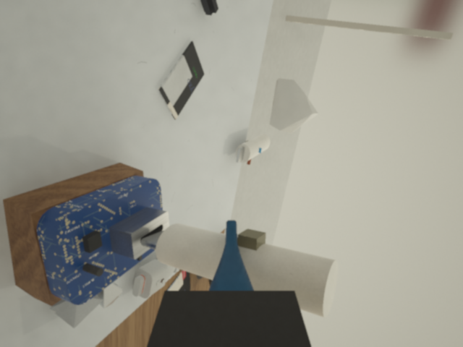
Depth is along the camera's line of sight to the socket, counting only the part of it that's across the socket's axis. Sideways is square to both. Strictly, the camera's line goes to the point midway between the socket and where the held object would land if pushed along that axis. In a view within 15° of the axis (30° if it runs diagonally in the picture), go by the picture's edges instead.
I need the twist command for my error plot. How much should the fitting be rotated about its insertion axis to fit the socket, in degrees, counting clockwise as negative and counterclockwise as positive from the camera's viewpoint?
8°

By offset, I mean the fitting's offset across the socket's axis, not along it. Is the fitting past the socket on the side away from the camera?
No

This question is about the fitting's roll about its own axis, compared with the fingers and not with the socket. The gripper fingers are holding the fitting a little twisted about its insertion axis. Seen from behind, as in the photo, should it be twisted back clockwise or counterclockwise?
Counterclockwise

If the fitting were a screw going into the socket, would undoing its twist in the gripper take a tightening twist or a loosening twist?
It would take a loosening twist of 8 degrees.

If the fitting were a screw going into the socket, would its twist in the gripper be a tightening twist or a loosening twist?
It would be a tightening twist of 8 degrees.

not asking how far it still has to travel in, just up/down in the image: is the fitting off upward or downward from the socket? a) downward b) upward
a

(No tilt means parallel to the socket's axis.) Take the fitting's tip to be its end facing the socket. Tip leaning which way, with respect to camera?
Away from the camera.
